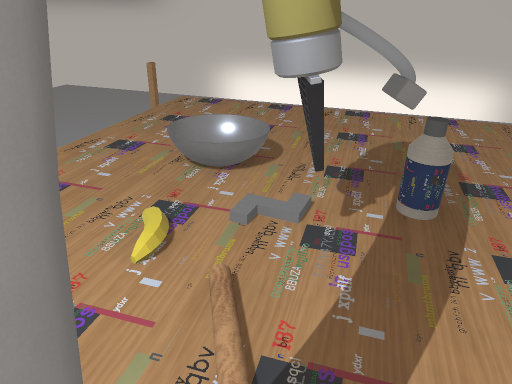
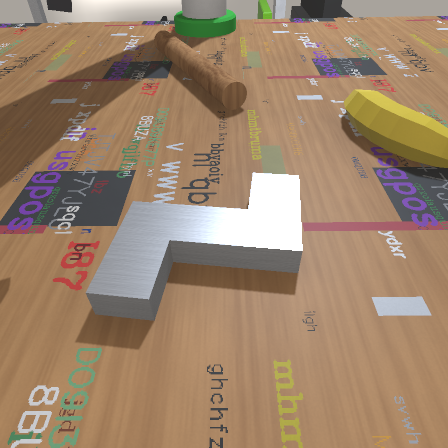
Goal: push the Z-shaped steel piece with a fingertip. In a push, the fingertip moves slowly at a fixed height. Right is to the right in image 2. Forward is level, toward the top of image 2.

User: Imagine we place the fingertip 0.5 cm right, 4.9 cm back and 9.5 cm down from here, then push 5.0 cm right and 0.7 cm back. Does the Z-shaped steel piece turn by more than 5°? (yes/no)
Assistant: no
